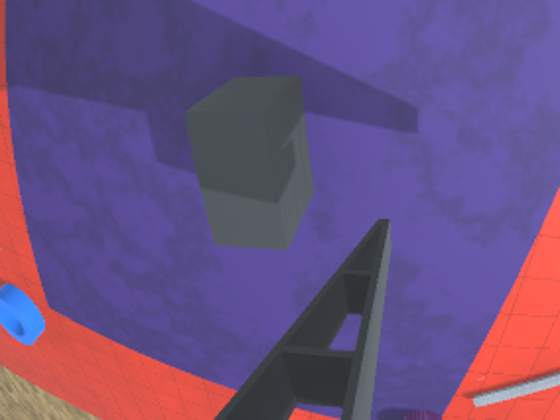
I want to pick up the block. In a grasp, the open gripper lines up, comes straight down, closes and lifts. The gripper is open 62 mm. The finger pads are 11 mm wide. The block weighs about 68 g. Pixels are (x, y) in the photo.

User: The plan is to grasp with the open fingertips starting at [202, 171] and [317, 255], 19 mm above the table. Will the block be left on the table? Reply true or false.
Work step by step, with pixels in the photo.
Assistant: Way in: clear.
The fingers overlap it by 25 mm from their tips.
They meet a corner or a slope.
That's too steep for friction to hold.
Answer: true
